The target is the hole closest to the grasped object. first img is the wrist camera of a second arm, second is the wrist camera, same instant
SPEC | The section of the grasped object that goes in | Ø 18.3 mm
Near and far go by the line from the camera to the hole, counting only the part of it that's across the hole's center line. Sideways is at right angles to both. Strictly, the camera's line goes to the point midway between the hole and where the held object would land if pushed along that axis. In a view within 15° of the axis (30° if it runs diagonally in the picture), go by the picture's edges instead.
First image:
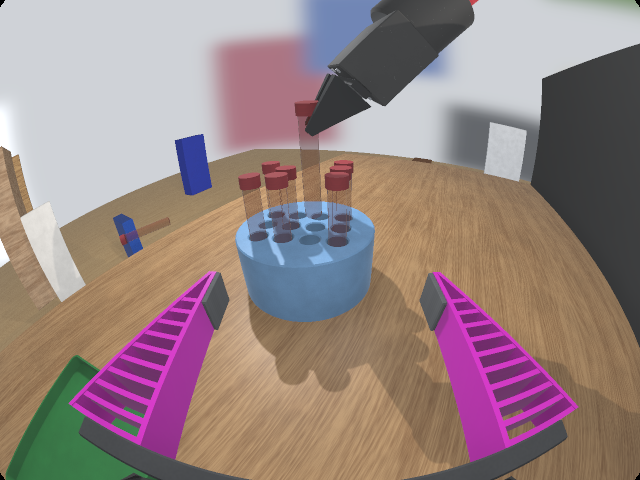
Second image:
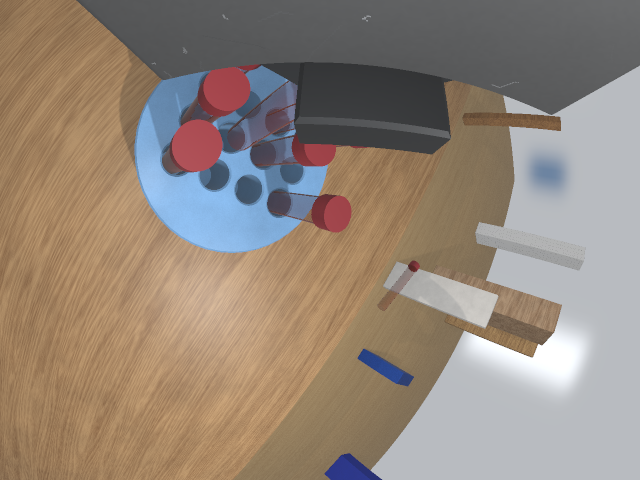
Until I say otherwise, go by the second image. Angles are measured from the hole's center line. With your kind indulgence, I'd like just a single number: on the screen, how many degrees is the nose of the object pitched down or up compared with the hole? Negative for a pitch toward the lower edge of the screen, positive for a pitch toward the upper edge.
-8°
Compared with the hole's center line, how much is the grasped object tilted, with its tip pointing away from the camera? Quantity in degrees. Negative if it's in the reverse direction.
-6
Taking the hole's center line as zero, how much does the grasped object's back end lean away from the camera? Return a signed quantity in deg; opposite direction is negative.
6
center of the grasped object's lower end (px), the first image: (313, 214)
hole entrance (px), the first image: (315, 226)
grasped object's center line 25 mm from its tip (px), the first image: (312, 194)
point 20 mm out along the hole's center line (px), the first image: (314, 210)
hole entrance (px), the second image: (231, 137)
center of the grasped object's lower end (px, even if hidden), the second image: (239, 138)
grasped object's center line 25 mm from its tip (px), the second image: (256, 125)
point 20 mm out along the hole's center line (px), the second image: (241, 132)
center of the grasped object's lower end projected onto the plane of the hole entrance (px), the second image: (232, 140)
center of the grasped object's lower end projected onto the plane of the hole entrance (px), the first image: (314, 225)
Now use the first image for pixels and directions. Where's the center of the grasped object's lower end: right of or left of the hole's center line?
left
